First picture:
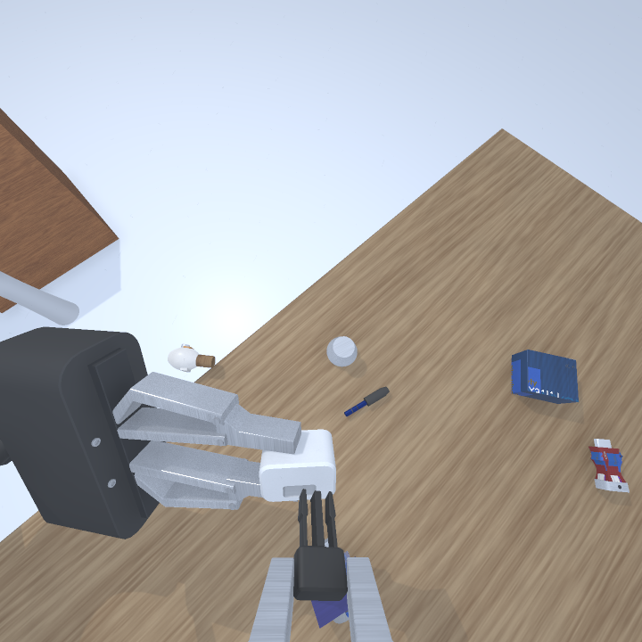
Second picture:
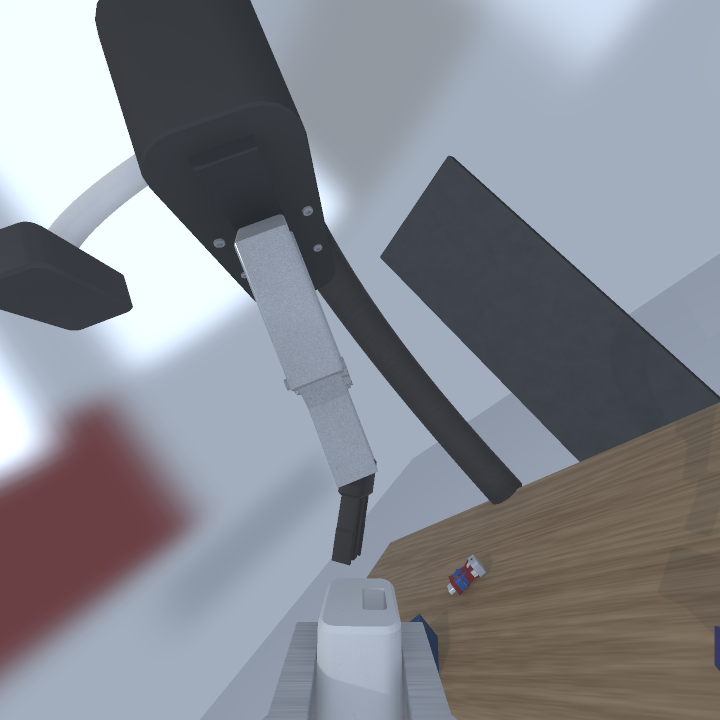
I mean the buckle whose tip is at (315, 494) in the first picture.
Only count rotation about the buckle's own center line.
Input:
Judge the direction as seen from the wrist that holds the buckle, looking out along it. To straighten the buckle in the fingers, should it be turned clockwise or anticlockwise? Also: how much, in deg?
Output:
16° anticlockwise
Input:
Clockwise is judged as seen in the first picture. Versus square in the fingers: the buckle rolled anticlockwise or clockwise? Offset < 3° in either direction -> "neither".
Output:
clockwise
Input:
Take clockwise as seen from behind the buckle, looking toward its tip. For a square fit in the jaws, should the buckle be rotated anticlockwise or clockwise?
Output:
anticlockwise
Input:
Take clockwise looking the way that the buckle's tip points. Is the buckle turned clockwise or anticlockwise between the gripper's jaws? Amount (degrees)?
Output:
16° clockwise
